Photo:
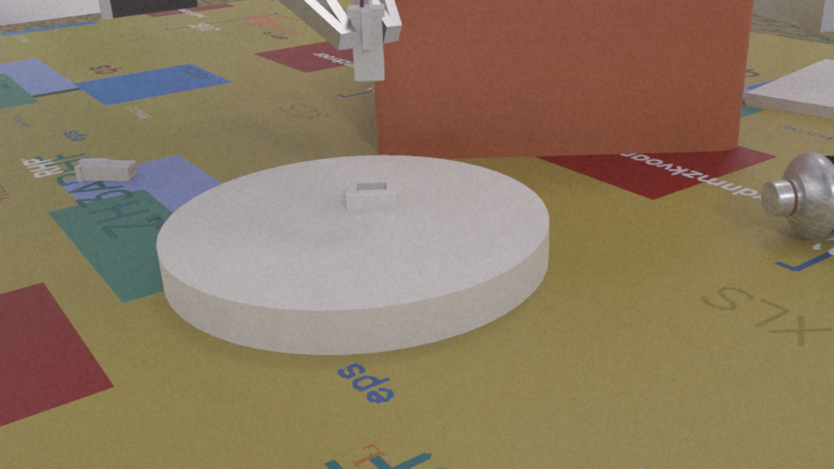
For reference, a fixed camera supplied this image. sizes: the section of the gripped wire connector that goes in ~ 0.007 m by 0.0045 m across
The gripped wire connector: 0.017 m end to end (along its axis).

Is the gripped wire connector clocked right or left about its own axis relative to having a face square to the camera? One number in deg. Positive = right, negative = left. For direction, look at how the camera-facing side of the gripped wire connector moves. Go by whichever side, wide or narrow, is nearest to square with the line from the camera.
-3

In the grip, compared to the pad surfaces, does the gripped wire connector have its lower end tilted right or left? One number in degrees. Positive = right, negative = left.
1

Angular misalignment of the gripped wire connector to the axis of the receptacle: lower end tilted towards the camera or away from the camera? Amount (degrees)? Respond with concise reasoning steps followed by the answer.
If it were straight, the gripped wire connector would be seen about 76° from end-on
It's seen about 73° from end-on
Its top leans 76 - 73 = 3° towards the camera, so its lower end points away from the camera
So: away, 3°

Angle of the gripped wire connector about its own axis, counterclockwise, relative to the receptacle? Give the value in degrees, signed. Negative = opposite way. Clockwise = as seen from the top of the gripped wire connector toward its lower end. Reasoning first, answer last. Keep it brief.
Across its lower end, its midline runs from [355, 79] to [384, 78]
Matched to the receptacle, that would run from [355, 79] to [384, 78]
So it's rolled about 0°
So: 0

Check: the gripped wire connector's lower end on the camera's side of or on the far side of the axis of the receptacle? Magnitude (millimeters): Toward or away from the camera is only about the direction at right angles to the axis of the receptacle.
camera's side, 0.1 mm

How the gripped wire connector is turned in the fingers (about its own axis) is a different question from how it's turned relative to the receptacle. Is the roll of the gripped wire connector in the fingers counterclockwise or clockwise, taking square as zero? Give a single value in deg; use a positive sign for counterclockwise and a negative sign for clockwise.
-29

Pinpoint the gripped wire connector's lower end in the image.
[369, 78]

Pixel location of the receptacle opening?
[371, 186]

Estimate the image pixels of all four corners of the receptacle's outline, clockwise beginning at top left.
[357, 183], [386, 182], [386, 189], [356, 190]

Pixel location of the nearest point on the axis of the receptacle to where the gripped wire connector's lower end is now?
[364, 78]

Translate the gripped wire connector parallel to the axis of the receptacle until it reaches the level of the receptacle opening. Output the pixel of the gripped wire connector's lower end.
[376, 186]
